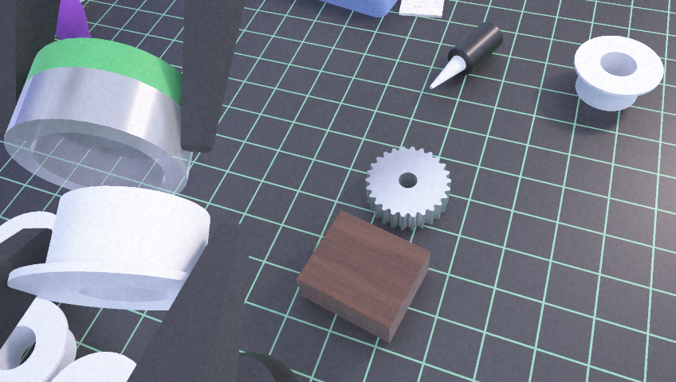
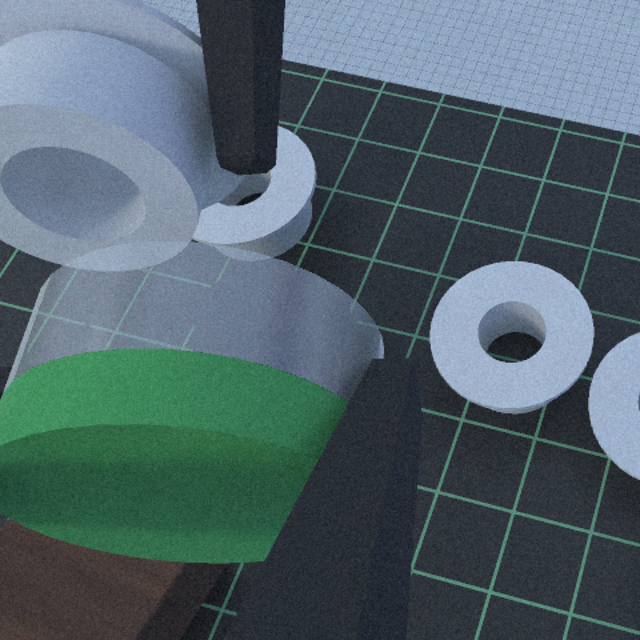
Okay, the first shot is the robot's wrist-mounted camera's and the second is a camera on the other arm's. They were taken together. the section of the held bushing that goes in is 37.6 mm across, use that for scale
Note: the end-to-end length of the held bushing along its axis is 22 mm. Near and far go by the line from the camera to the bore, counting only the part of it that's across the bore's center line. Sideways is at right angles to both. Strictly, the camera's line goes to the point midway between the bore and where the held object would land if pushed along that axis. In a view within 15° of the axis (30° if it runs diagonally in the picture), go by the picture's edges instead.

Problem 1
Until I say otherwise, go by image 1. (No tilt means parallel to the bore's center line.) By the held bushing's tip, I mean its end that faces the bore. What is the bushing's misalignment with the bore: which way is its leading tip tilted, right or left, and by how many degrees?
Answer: Left, 4 degrees
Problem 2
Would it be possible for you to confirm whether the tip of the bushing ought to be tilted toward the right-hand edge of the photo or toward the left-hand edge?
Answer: It ought to be tilted toward the right-hand edge.
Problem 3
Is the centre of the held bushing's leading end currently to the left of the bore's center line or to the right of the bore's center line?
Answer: Right
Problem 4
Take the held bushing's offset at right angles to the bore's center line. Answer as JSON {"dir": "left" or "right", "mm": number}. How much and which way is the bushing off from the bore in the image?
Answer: {"dir": "right", "mm": 12.8}
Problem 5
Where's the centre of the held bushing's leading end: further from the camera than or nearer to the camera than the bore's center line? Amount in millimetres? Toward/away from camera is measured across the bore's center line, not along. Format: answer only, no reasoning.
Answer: 23.1 mm nearer
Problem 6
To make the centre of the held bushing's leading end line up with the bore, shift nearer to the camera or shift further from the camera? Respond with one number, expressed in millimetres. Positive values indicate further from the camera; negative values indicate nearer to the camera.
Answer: 23.1
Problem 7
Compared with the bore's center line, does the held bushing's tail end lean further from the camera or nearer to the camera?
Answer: Further
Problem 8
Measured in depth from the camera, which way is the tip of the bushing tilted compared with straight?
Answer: Toward the camera
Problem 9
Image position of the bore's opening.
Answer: [100, 166]
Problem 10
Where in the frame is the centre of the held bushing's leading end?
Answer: [138, 212]
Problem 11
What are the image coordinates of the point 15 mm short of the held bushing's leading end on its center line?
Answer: [129, 267]
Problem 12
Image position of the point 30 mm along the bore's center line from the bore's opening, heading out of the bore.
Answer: [74, 257]
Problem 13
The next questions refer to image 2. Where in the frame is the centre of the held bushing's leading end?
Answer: [75, 196]
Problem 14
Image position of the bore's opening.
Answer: [220, 341]
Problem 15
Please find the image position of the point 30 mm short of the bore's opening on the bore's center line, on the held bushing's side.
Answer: [249, 203]
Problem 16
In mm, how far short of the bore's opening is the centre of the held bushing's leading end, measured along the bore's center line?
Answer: 21.4 mm
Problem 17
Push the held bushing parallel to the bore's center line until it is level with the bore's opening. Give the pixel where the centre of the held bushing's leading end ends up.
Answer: [36, 303]
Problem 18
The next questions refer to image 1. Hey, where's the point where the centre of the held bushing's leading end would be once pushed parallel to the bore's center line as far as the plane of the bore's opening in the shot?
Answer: [154, 144]
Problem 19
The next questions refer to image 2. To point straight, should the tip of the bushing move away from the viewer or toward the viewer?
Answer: away
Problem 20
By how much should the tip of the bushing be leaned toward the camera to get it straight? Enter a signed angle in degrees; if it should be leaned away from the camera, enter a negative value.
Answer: -4°
